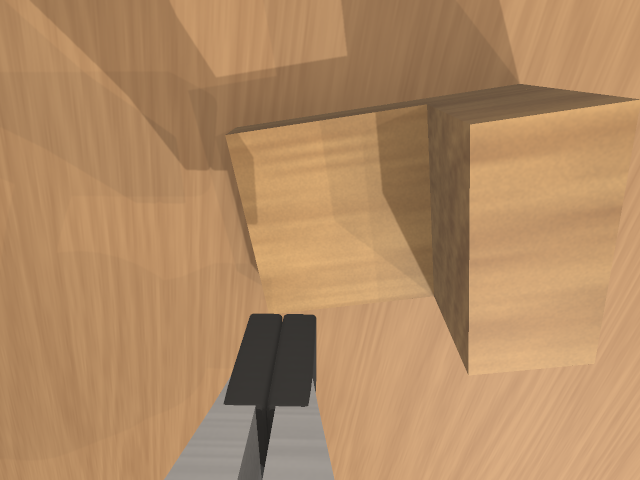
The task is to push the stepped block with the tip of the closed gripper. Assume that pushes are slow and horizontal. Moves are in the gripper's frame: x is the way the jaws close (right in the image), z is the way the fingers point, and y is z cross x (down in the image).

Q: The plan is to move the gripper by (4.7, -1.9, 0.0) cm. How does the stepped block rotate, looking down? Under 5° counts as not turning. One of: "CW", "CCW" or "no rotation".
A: CCW
